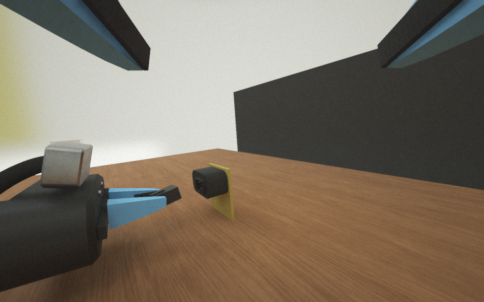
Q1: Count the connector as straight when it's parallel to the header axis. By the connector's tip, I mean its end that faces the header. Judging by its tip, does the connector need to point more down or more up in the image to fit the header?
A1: down
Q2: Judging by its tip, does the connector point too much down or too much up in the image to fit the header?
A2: up
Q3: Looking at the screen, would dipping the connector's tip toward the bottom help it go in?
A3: Yes
